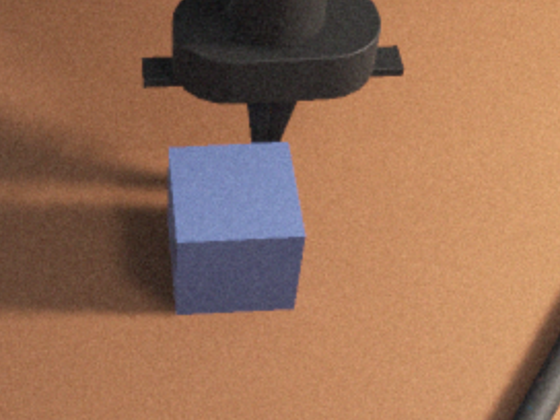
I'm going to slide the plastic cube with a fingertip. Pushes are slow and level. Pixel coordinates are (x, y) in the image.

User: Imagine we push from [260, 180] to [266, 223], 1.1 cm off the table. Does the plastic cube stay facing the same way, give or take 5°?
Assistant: No

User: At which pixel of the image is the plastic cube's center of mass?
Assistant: [231, 229]

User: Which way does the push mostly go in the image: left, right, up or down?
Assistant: down
